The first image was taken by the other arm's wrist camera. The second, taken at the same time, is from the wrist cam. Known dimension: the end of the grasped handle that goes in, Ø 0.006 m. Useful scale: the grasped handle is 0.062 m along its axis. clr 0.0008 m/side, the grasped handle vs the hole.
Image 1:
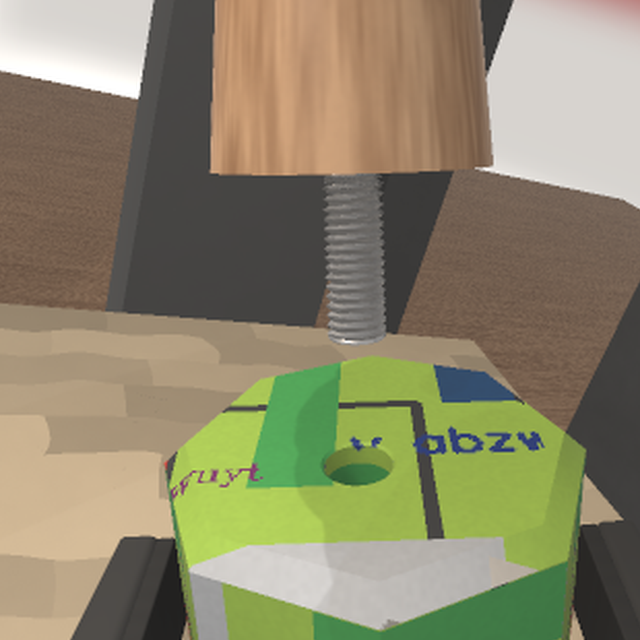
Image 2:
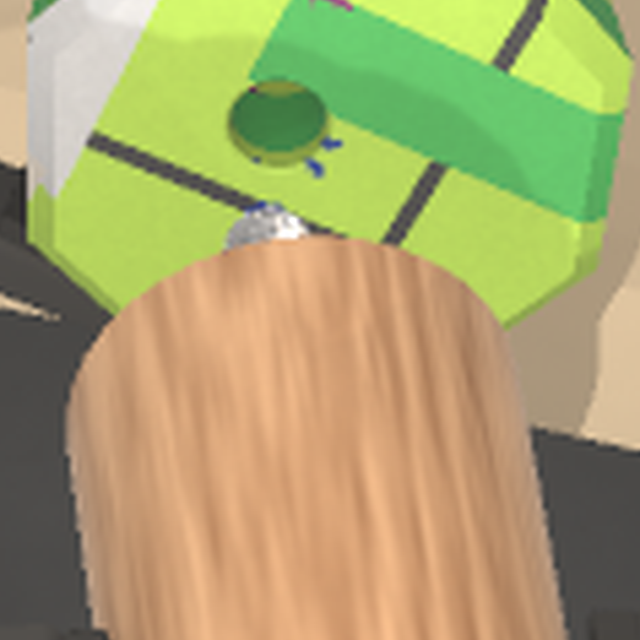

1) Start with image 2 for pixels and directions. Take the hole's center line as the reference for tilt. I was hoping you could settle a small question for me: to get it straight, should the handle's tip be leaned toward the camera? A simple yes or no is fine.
No
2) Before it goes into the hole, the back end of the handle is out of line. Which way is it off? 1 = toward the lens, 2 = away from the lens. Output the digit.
2
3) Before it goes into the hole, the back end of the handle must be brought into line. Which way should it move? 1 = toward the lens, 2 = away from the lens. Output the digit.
1
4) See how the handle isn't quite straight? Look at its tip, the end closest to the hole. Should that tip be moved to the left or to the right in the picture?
Right
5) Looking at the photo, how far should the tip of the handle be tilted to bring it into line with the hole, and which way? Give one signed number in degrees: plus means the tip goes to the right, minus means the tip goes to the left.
7°
